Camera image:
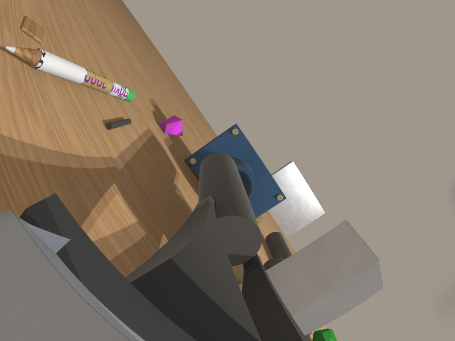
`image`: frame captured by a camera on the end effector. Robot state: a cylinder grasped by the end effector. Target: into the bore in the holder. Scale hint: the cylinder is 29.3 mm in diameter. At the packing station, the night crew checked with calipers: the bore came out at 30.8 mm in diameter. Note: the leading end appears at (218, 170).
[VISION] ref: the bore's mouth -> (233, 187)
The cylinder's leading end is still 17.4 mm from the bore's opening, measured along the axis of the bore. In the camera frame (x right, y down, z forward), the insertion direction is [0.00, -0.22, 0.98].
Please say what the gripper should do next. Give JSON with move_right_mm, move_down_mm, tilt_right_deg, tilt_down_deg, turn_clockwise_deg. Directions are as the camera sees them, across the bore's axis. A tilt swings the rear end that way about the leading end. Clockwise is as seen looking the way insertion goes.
{"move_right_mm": 12.2, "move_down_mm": 19.1, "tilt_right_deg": -6, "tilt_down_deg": -9, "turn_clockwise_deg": 0}
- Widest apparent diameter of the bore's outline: 35 px
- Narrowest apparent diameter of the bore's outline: 33 px
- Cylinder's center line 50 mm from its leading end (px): (222, 199)
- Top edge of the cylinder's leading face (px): (218, 152)
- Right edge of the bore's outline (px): (250, 187)
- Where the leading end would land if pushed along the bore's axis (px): (219, 165)
